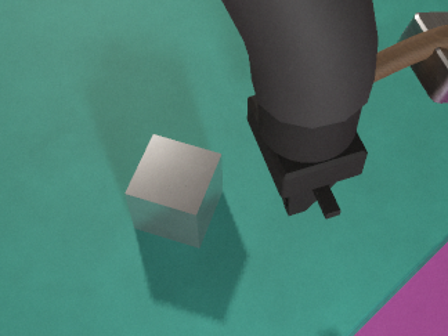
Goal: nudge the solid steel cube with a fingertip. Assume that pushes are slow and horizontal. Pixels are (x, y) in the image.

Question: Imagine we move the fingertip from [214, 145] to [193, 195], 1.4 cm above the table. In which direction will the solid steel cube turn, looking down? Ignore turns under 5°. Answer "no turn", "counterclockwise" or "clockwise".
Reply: clockwise
